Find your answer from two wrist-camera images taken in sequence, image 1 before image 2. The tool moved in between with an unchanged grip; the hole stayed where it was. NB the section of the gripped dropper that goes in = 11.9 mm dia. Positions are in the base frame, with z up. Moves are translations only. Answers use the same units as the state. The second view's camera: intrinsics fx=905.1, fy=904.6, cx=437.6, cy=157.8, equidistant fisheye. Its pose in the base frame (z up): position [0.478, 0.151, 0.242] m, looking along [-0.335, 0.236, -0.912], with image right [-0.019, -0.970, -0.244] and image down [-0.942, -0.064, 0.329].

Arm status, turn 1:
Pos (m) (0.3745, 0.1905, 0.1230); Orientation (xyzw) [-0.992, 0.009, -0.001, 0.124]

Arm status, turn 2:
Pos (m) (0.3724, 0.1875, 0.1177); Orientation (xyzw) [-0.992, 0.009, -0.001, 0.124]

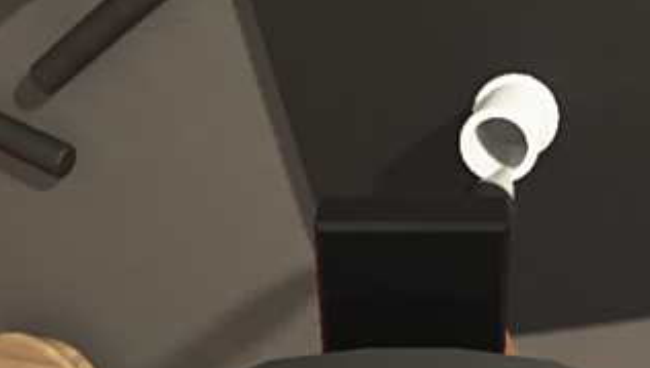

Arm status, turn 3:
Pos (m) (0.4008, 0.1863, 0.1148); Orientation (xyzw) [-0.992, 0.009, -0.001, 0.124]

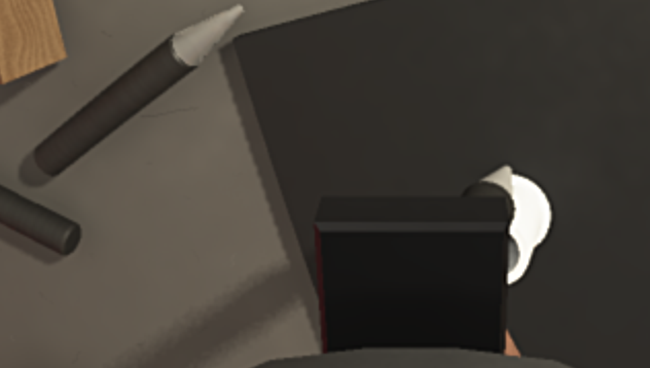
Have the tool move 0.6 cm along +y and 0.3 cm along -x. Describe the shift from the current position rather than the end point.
(-0.0030, 0.0060, 0.0000)
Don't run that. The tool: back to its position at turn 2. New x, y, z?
(0.3724, 0.1875, 0.1177)
